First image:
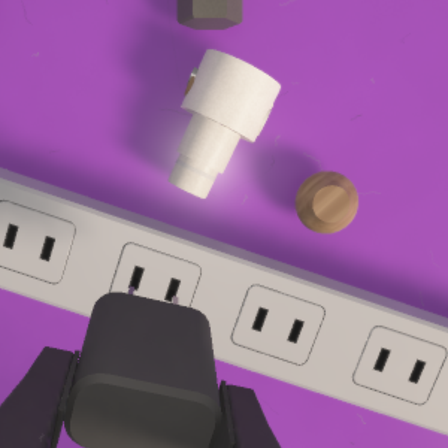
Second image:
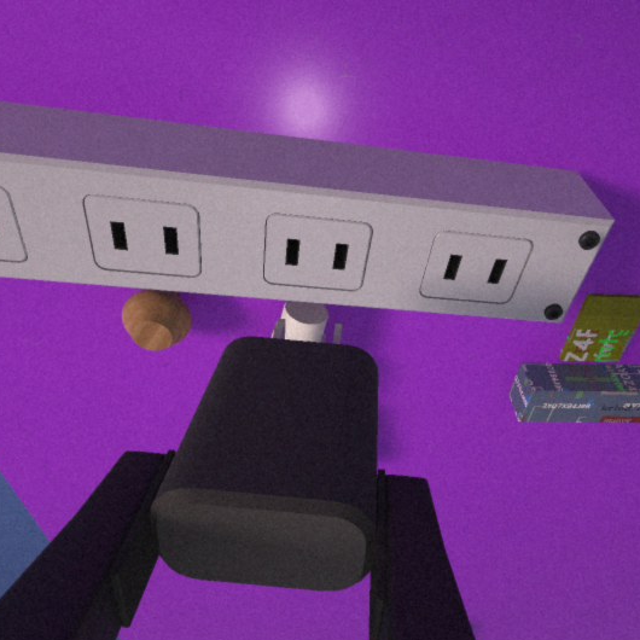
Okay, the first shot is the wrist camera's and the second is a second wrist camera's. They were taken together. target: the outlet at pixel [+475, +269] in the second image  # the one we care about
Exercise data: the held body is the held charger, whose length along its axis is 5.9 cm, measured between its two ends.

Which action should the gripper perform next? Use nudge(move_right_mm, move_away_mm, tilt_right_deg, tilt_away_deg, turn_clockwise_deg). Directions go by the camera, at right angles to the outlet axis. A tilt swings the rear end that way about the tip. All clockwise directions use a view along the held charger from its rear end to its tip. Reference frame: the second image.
nudge(42.8, 14.1, 3, 12, 4)
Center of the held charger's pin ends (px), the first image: (151, 300)
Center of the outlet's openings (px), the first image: (29, 242)
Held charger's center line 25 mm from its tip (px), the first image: (148, 342)
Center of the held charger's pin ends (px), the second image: (310, 332)
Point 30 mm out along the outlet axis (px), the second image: (502, 343)
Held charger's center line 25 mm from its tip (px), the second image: (295, 399)
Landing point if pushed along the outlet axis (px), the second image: (310, 258)
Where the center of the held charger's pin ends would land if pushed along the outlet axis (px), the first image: (159, 281)
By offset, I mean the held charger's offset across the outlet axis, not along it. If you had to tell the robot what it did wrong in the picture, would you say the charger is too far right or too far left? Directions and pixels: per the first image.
I'd say it's too far right.
